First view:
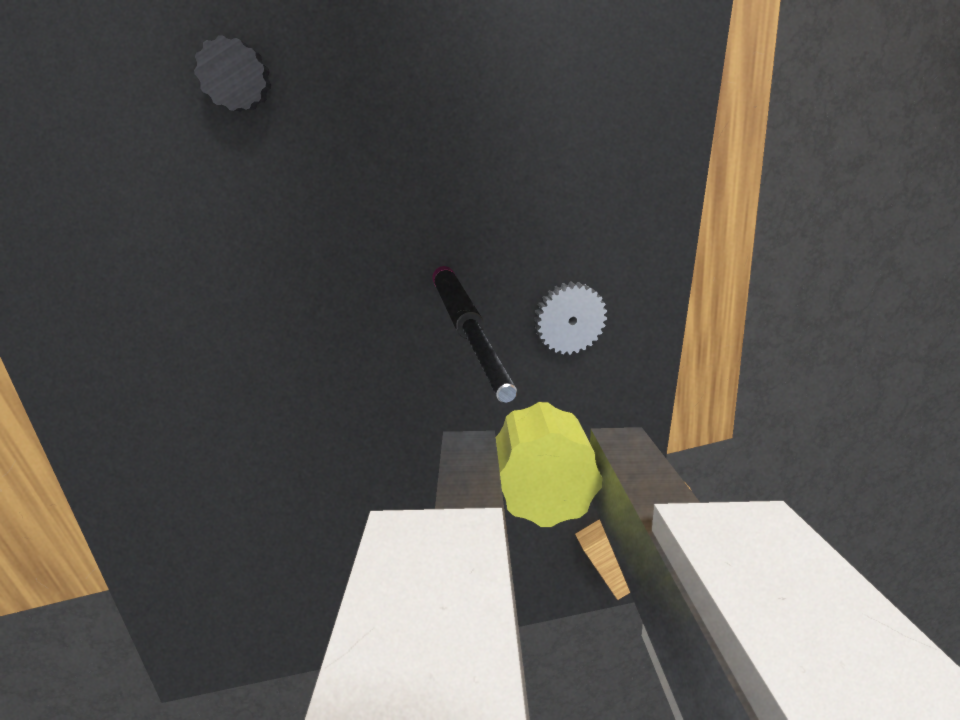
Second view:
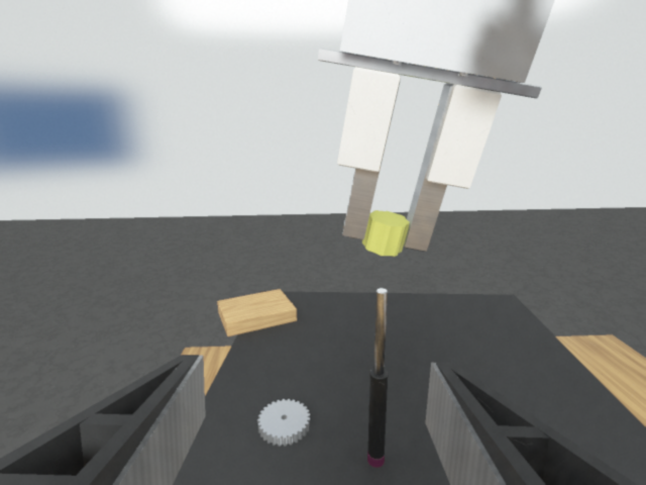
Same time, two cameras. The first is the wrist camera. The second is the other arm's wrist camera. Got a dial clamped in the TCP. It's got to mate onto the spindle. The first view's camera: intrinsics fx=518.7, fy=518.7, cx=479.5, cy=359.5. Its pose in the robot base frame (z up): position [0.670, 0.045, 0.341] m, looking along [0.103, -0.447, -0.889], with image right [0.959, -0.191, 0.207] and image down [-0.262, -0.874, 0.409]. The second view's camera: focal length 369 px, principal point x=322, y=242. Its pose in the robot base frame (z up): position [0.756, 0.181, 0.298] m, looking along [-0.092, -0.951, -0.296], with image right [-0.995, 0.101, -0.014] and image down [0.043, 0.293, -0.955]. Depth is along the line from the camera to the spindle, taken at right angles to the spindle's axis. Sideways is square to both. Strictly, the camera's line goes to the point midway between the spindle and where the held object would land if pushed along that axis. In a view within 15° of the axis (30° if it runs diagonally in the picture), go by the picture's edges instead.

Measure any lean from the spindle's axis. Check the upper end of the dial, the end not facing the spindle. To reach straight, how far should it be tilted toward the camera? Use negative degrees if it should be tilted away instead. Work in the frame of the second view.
-7°
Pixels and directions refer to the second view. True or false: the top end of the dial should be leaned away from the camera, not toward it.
True
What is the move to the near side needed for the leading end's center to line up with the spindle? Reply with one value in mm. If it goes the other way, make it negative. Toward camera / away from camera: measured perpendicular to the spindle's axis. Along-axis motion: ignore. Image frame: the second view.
-0.3
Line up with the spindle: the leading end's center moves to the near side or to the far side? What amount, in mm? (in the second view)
0.3 mm to the far side
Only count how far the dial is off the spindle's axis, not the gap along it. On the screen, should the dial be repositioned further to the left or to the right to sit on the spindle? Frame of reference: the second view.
It should be repositioned further to the right.
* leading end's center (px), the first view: x=539, y=444
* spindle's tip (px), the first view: x=507, y=394
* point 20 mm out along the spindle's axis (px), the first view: x=523, y=424
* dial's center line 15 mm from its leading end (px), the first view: x=546, y=470
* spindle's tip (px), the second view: x=382, y=290
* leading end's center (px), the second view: x=381, y=246
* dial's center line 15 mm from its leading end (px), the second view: x=386, y=226
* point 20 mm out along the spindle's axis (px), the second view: x=382, y=263
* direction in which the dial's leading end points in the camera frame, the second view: [-0.15, 0.89, 0.44]
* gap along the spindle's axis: 31.4 mm
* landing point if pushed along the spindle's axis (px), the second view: x=380, y=290
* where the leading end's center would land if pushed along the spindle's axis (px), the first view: x=510, y=393
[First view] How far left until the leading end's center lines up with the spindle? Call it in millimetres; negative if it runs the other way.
1.2
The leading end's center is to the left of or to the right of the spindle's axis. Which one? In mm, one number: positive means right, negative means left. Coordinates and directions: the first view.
1.2
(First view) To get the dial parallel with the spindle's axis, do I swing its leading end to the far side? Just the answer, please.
no
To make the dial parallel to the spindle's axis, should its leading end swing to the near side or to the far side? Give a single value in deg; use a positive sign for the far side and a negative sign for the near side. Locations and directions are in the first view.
-12
